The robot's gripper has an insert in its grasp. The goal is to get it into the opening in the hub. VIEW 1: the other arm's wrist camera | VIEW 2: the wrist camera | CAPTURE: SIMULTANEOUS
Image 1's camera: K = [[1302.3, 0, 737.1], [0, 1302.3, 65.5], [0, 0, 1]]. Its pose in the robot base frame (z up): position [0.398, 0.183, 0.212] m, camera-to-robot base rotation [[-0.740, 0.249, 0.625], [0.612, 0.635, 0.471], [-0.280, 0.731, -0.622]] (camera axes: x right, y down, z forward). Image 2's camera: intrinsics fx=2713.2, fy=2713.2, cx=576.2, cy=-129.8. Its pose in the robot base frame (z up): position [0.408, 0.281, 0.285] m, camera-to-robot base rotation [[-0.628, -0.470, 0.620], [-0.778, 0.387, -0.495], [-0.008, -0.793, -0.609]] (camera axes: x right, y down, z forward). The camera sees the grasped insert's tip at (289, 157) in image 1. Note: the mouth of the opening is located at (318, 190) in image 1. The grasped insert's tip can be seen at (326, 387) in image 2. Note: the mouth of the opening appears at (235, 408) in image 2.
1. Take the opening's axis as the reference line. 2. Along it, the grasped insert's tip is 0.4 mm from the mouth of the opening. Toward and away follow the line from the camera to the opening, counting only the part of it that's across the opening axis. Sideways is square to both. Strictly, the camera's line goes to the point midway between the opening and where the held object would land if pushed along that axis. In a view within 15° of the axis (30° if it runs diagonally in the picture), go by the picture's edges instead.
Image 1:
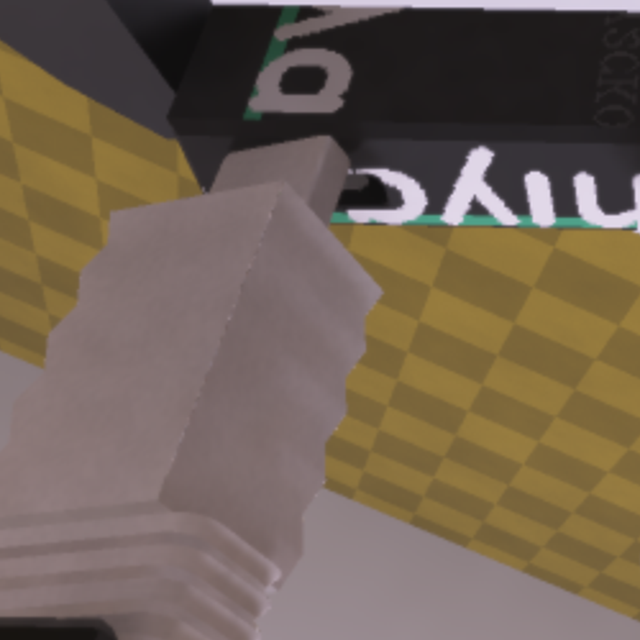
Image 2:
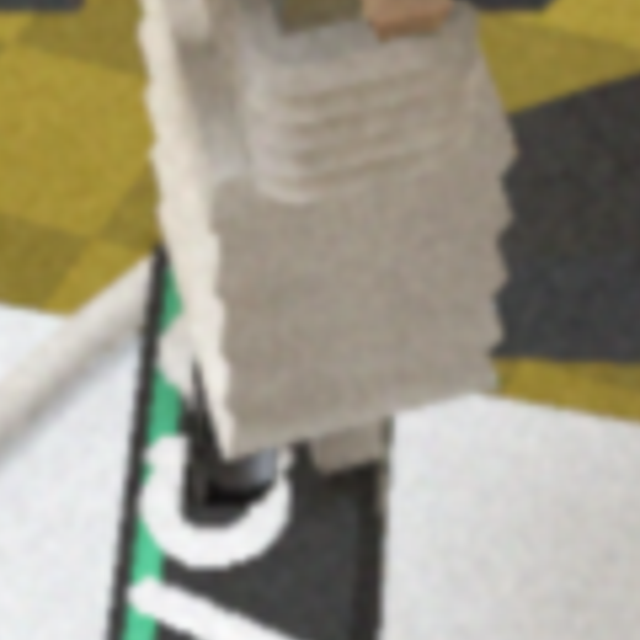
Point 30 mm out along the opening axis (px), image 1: (232, 477)
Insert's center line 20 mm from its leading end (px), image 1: (217, 336)
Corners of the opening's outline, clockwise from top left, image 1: (245, 172), (378, 175), (389, 208), (259, 205)
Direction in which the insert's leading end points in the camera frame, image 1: [0.07, -0.71, 0.70]
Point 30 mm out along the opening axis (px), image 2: (198, 162)
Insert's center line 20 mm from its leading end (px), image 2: (323, 218)
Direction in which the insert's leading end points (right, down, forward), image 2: [-0.06, 0.64, 0.77]
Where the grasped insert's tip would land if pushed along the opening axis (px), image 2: (326, 390)
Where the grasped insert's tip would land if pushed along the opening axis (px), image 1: (290, 154)
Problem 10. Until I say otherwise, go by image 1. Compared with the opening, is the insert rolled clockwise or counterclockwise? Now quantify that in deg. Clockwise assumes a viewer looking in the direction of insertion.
19 deg counterclockwise
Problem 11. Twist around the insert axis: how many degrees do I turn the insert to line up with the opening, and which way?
19°, clockwise
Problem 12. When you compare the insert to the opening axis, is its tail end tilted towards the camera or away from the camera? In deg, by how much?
1 deg towards
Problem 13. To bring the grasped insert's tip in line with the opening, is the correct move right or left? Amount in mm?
3.5 mm right
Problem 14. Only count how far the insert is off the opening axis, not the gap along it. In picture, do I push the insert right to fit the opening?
Yes
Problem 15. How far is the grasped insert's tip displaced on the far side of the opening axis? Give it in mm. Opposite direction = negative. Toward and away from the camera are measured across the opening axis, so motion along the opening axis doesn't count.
-4.7
